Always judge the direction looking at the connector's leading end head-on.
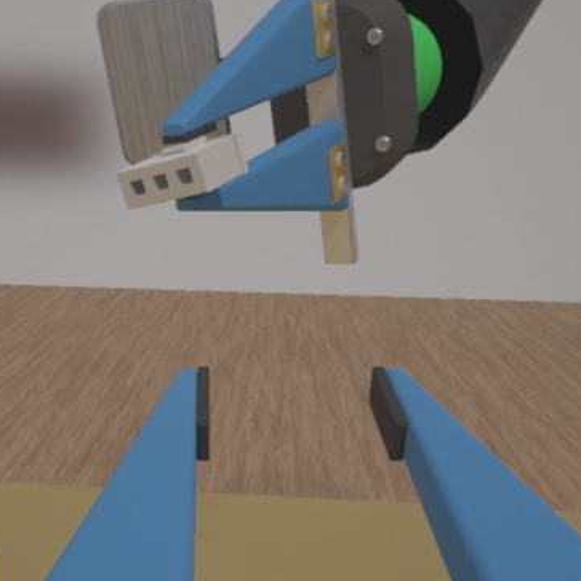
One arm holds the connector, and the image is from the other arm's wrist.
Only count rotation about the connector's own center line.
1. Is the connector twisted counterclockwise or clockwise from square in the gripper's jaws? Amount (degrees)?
Counterclockwise, 8°
